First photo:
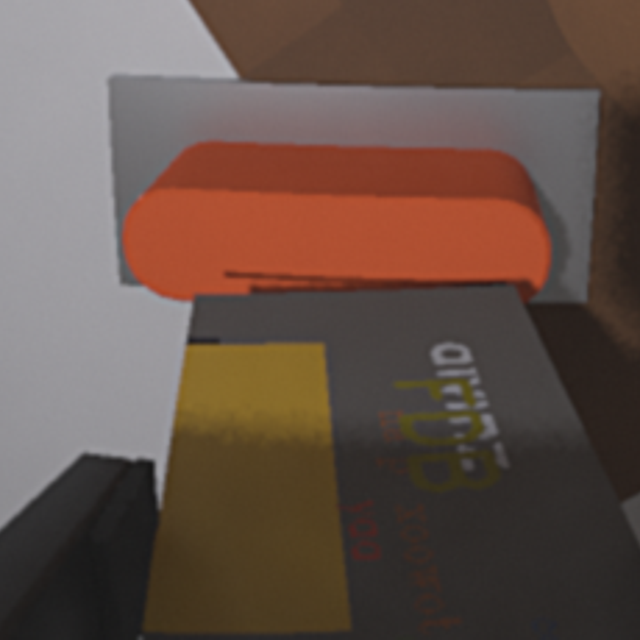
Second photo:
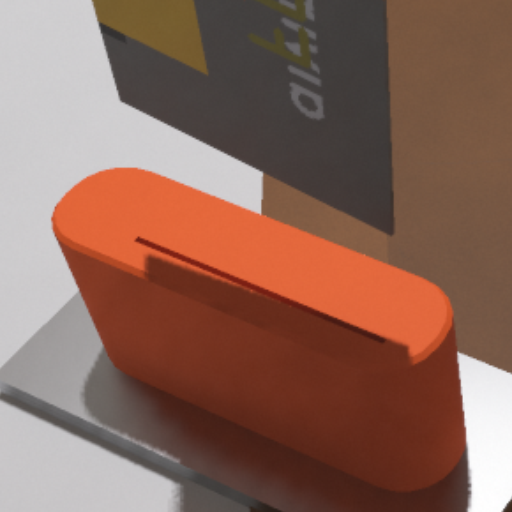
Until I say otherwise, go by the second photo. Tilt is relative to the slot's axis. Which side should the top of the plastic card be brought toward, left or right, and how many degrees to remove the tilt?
Left, 3°
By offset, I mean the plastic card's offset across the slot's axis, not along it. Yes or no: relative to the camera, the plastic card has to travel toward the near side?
Yes
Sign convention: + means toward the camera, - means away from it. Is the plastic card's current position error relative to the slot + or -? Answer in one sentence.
The error is -.
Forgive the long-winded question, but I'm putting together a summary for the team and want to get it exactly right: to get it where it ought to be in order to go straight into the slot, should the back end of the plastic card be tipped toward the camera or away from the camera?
Away
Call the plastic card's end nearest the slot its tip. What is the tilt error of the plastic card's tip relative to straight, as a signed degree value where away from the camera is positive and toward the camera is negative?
+8°
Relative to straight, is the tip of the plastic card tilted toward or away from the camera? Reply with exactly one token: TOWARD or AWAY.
AWAY
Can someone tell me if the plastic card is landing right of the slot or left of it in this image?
It's landing right of it.
